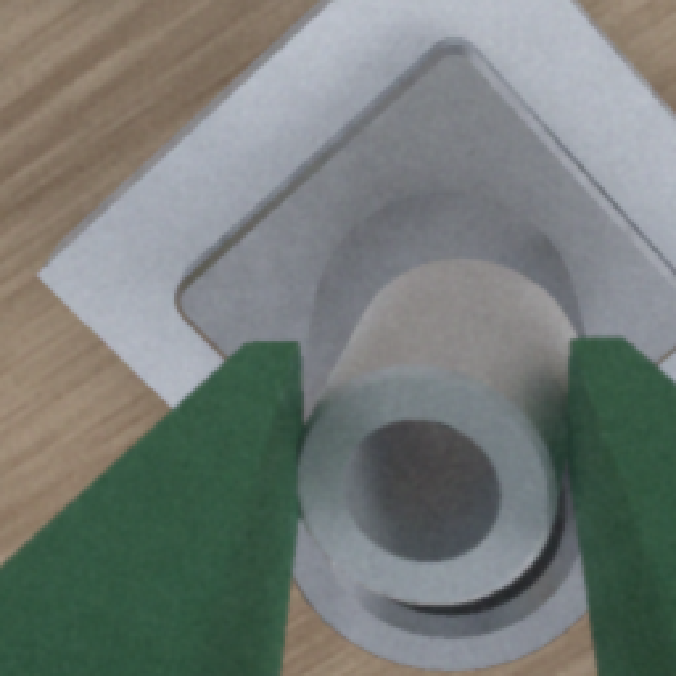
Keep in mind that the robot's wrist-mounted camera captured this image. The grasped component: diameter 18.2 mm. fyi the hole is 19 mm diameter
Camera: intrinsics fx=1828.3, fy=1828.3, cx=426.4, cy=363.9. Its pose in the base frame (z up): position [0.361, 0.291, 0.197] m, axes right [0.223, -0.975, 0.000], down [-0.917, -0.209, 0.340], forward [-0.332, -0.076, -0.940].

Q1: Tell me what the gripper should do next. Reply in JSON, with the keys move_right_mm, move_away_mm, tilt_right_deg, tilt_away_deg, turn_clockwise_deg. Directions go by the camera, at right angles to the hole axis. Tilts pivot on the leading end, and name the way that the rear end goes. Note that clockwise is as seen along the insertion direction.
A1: {"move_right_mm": -1.7, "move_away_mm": 14.1, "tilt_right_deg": 10, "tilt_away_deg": -3, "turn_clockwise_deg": 0}
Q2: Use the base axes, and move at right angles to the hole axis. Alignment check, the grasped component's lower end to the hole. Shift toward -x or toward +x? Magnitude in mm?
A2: 14.0 mm -x
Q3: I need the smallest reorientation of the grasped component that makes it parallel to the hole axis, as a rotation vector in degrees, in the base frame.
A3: [8, 5, 0]
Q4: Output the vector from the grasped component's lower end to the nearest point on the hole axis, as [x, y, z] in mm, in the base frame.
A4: [-14.0, -2.1, 0.0]
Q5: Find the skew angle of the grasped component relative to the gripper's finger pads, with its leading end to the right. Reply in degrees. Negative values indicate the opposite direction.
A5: 9
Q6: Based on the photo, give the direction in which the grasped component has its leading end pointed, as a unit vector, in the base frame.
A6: [0.10, -0.15, -0.98]
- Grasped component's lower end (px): (466, 368)
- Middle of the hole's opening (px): (451, 520)
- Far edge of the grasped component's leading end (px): (471, 473)
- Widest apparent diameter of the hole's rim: 232 px
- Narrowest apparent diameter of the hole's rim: 210 px
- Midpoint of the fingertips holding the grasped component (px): (435, 401)
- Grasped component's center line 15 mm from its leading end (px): (435, 452)
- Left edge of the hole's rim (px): (335, 525)
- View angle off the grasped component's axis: 25°
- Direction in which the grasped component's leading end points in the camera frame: [0.16, -0.39, 0.91]
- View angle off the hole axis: 25°
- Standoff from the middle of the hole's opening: 2.6 mm
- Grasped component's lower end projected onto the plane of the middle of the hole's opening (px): (466, 357)
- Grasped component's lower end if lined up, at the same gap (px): (451, 533)
